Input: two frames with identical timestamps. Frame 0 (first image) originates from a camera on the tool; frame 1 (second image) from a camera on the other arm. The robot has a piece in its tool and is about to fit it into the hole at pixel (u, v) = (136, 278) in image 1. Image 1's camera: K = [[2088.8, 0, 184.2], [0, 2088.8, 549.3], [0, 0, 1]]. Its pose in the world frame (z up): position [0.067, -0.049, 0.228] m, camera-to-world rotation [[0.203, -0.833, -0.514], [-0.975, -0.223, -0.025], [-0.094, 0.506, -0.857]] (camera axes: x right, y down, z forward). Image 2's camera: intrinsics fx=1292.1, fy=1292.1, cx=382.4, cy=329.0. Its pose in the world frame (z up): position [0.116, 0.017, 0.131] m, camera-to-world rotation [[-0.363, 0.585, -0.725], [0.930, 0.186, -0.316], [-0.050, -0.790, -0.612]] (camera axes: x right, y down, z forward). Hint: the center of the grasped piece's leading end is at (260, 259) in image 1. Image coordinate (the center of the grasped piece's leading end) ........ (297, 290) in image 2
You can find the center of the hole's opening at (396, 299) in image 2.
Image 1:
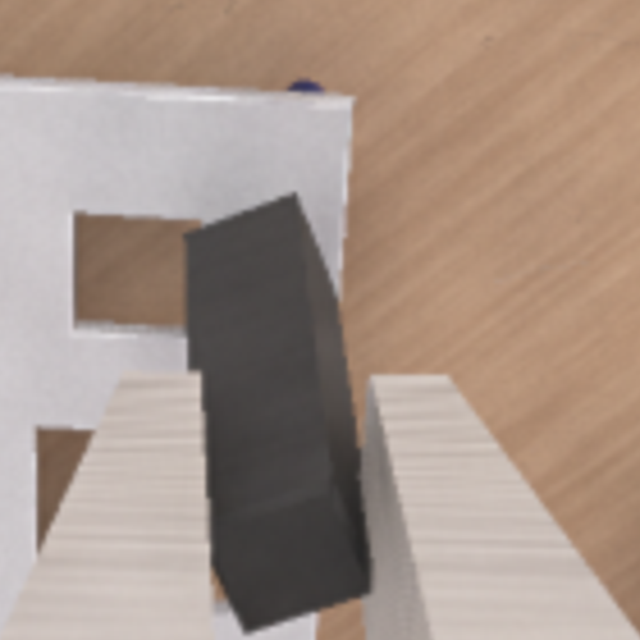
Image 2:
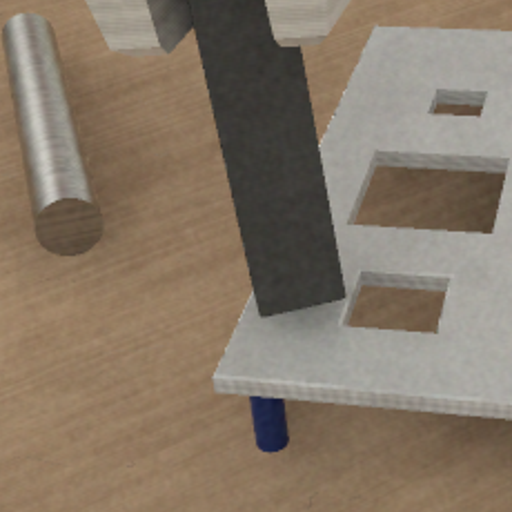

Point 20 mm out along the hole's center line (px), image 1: (113, 355)
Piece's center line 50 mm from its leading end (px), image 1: (284, 525)
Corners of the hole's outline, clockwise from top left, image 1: (72, 214), (201, 222), (197, 340), (73, 332)
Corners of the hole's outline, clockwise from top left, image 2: (360, 269), (450, 275), (435, 331), (340, 324)
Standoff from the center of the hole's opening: 4 mm
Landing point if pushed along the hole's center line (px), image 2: (300, 311)
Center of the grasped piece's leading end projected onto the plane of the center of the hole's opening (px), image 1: (262, 245)
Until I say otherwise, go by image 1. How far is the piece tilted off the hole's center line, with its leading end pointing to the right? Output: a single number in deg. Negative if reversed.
-7
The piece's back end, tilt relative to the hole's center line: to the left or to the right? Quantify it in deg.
Right, 7 degrees
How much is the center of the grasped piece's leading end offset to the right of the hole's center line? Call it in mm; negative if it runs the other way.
13
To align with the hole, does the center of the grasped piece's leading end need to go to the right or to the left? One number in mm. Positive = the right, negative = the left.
-13
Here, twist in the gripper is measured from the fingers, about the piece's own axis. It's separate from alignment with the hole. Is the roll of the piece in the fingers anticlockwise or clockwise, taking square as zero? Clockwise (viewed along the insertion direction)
Anticlockwise
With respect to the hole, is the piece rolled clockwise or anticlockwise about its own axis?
Anticlockwise
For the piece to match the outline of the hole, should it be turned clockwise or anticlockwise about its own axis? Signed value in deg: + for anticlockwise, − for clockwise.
-23
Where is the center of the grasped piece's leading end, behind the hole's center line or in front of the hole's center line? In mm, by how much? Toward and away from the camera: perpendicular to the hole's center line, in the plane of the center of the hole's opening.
In front, 7 mm
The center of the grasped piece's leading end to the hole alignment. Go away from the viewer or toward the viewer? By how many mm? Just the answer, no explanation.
Away, 7 mm
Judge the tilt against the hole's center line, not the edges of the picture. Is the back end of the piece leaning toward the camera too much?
No
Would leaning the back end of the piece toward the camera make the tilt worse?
No
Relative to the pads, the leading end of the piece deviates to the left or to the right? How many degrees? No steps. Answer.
0 degrees
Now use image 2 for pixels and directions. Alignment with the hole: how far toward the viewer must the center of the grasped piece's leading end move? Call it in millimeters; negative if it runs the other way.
-1
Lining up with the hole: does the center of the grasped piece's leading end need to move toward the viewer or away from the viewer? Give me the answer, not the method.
Away
